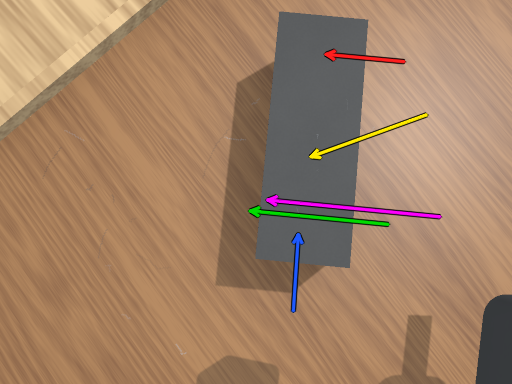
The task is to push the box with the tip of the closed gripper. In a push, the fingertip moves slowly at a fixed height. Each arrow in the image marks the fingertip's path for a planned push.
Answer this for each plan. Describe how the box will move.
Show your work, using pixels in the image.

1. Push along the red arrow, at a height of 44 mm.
Center of mass: [306, 149]
Path: [403, 61] to [326, 54]
Looking along the push, its line passes 35 mm right of the center of mass.
Pushing on the right turns it counterclockwise.
Answer: It slides, and turns counterclockwise by about 20° (seen from above).
